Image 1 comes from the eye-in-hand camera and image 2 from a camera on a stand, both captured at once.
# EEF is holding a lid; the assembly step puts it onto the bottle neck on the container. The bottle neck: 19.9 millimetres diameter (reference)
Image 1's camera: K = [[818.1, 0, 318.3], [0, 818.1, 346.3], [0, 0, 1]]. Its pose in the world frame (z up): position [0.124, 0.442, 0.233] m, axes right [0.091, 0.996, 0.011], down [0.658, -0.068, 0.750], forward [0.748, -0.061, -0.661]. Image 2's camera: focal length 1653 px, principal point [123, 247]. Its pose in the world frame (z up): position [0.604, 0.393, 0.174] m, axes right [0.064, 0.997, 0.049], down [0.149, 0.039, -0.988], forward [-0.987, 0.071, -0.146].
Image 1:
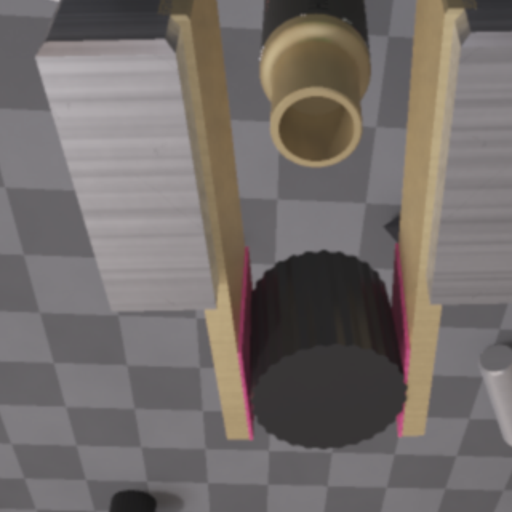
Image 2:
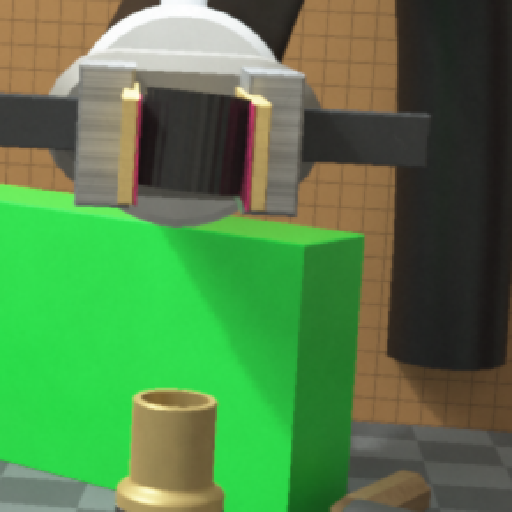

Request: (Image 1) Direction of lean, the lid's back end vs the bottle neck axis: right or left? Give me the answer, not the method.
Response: right
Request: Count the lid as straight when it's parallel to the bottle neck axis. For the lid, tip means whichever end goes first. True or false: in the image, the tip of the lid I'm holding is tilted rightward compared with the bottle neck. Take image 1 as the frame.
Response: False
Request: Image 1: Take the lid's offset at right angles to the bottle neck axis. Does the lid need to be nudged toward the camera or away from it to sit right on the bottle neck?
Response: Toward it
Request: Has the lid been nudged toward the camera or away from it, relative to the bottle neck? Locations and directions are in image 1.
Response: Away from it
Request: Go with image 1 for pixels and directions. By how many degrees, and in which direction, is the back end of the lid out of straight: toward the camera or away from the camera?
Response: 3.9°, toward the camera
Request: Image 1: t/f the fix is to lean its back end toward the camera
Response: false
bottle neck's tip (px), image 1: [316, 129]
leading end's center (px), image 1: [318, 305]
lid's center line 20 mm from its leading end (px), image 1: [328, 389]
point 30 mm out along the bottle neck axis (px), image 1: [317, 220]
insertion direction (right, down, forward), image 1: [-0.01, -0.75, 0.66]
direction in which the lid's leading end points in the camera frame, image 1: [-0.08, -0.70, 0.71]
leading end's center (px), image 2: [187, 189]
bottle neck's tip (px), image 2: [175, 398]
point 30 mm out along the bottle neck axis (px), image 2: [182, 273]
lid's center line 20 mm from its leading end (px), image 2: [197, 103]
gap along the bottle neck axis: 50.0 mm
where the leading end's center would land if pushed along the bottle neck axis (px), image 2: [175, 401]
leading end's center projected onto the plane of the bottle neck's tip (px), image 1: [316, 140]
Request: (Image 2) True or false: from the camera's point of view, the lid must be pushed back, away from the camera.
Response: True
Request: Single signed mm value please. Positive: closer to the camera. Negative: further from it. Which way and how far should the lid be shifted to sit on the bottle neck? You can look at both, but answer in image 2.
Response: -2.6
